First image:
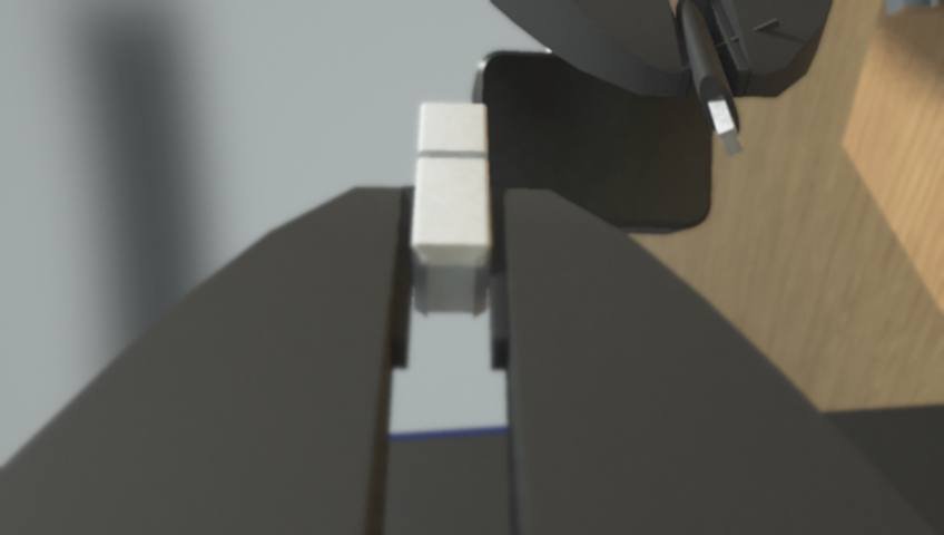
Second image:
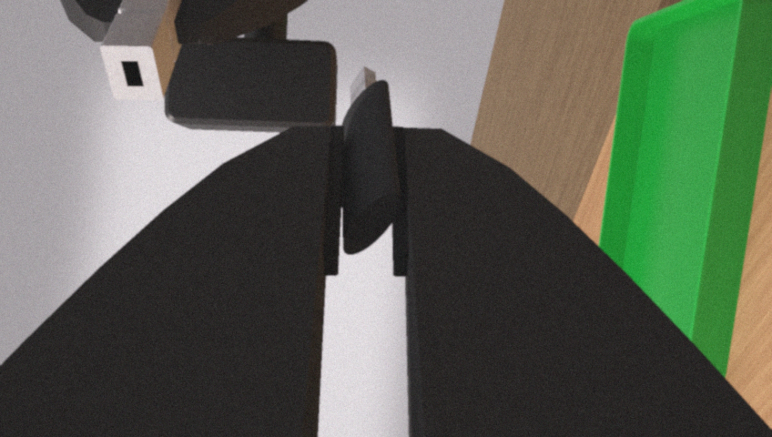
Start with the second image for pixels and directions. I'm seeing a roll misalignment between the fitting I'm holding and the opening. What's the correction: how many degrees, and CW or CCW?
31° CCW

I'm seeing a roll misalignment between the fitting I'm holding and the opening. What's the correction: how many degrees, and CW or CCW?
31° CCW

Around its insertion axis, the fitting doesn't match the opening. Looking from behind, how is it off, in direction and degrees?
Clockwise by 31°

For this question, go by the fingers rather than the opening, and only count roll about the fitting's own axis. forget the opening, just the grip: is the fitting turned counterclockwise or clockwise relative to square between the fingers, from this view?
clockwise

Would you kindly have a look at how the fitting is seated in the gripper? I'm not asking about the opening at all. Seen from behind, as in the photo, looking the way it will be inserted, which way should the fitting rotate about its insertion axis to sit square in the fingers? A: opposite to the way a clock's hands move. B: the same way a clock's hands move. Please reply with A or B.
A

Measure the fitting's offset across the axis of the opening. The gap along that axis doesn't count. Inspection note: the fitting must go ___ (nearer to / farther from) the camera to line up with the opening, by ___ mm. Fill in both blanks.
Farther from, 10.5 mm

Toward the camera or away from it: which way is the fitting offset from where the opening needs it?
Toward

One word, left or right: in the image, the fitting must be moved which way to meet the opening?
left

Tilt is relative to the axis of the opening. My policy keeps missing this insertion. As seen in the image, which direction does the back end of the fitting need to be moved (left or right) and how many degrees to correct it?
Left, 2 degrees

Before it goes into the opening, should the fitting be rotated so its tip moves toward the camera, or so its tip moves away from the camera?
It should be rotated so its tip moves toward the camera.

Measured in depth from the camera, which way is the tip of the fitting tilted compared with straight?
Away from the camera

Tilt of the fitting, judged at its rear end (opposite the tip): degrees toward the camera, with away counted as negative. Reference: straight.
3°
